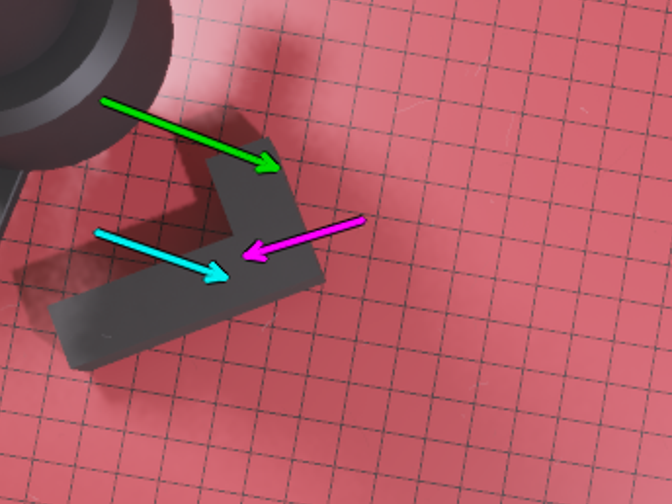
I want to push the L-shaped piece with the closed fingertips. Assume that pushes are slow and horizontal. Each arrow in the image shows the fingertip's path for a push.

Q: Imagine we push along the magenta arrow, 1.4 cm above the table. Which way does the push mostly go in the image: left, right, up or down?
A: left

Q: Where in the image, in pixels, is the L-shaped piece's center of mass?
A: (205, 269)

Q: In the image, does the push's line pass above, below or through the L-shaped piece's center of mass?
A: Through it

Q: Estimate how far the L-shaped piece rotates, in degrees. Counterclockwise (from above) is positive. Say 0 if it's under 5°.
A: 0
